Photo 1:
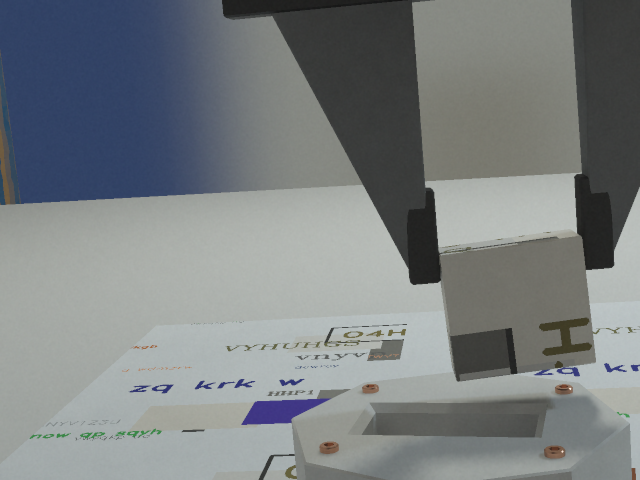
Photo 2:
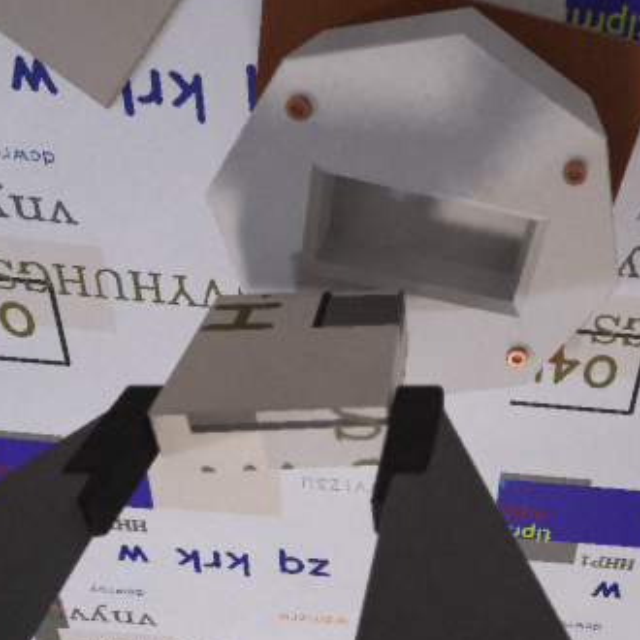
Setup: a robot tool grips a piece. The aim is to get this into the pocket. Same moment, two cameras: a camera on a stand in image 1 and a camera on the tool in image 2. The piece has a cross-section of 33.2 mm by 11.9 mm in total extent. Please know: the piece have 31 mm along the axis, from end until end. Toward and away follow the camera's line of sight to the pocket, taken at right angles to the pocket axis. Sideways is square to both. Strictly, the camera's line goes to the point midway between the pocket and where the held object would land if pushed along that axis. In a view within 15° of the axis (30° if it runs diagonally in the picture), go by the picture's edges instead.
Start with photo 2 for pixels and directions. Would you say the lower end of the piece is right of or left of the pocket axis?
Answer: Left
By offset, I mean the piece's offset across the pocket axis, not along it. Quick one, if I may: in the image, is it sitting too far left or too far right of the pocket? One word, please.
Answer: left
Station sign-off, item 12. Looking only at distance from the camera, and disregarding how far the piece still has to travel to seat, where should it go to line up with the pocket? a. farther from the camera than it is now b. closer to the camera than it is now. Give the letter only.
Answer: b
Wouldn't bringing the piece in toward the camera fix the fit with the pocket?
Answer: Yes
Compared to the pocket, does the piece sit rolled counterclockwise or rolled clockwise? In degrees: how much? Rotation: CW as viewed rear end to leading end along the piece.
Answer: Counterclockwise, 14°
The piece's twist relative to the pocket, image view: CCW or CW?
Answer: CCW
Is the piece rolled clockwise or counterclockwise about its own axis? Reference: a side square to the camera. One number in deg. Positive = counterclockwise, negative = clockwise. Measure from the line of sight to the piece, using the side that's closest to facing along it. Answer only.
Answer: 22
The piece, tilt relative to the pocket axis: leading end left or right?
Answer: Left
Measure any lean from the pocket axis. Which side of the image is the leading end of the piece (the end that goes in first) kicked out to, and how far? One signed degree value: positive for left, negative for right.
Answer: 4°
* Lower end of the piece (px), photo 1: [522, 366]
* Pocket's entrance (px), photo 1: [449, 418]
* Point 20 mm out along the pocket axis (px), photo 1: [443, 336]
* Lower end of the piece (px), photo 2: [316, 318]
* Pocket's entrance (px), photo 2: [422, 245]
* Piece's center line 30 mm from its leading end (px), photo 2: [276, 436]
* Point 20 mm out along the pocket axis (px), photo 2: [407, 302]
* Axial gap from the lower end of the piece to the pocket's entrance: 8 mm
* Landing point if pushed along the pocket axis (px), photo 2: [327, 295]
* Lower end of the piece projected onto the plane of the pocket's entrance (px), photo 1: [524, 397]
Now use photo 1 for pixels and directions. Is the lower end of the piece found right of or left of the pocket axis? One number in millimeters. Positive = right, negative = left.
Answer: 18
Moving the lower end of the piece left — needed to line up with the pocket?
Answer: Yes
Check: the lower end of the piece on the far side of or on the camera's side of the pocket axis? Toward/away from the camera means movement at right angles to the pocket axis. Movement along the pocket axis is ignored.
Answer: Far side
